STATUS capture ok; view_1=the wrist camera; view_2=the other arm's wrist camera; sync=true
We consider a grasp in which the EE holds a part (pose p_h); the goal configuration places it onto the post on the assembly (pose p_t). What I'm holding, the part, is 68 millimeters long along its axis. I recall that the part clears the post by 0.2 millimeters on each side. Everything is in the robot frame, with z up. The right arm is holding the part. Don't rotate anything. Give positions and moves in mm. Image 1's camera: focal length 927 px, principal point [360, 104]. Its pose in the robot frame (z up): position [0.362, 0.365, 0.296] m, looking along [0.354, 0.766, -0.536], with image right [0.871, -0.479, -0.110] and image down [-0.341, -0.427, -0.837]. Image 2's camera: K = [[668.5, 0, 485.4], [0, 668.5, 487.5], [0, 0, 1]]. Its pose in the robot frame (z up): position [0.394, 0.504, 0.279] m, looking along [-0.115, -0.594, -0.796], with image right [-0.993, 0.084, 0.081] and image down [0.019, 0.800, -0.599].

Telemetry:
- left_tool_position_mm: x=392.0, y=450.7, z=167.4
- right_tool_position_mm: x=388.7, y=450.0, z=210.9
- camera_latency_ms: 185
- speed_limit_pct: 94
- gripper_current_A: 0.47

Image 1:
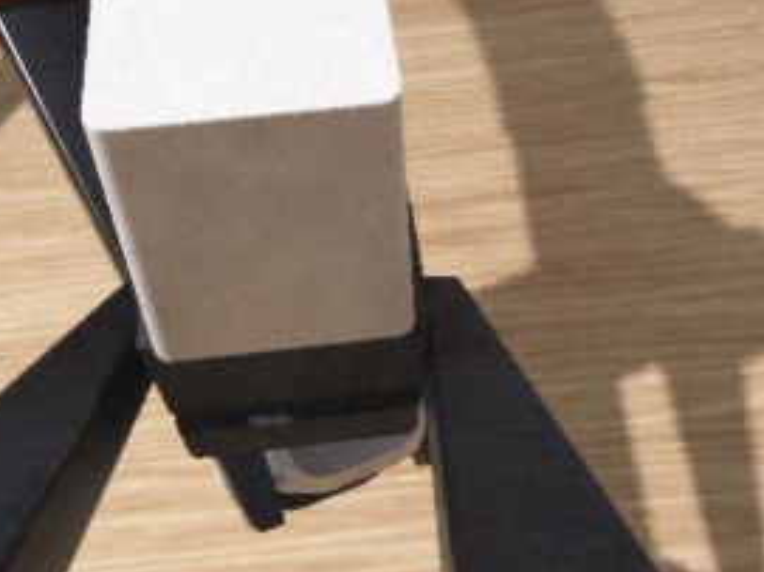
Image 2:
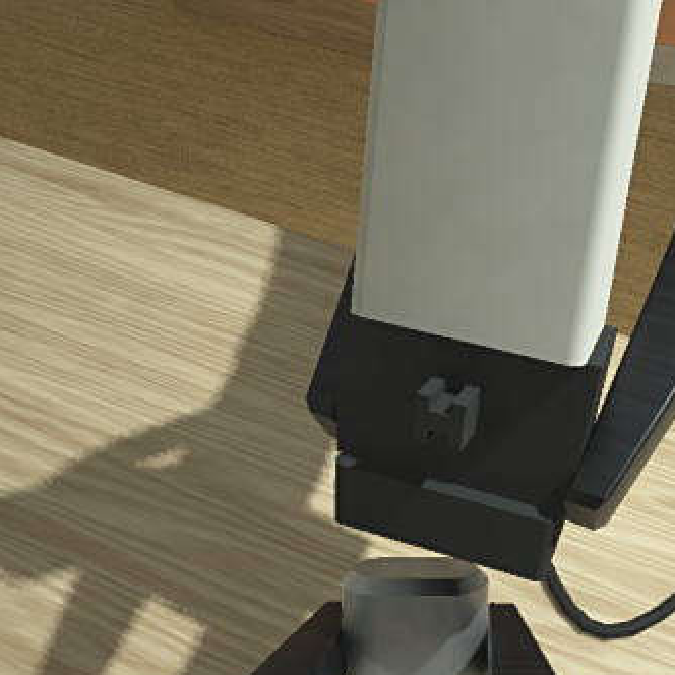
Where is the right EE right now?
x=388.7, y=450.0, z=210.9

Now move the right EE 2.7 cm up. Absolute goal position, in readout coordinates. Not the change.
x=388.7, y=450.0, z=237.9
